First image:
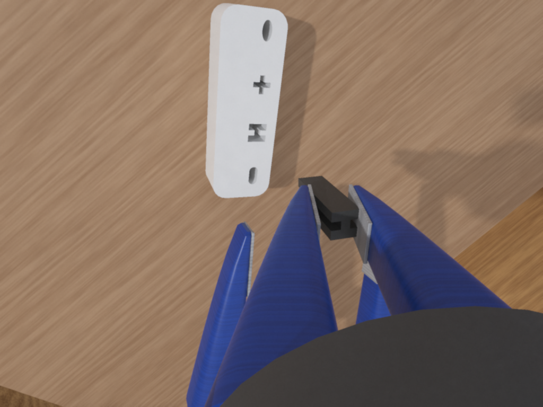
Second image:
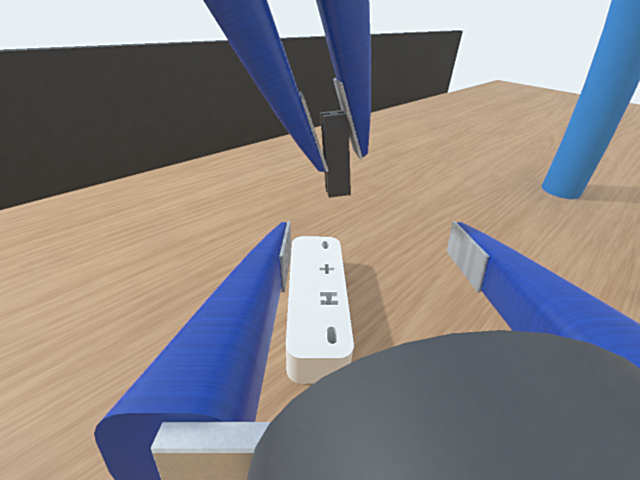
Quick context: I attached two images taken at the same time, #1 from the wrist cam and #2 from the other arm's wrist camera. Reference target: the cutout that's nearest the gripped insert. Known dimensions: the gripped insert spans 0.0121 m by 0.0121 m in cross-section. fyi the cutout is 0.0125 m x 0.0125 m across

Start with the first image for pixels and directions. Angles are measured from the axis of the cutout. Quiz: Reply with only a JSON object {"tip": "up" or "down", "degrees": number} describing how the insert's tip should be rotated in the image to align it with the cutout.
{"tip": "up", "degrees": 7}

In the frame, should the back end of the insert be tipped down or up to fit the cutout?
down

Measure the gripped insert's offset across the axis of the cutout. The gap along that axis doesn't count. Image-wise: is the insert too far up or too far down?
Too far down

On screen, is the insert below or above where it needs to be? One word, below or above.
below

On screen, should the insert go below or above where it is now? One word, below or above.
above

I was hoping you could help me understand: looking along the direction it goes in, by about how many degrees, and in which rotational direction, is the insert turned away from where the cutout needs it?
6° counterclockwise

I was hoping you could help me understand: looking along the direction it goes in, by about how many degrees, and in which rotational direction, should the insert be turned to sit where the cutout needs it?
6° clockwise

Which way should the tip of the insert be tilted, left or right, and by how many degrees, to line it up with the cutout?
Left, 6 degrees
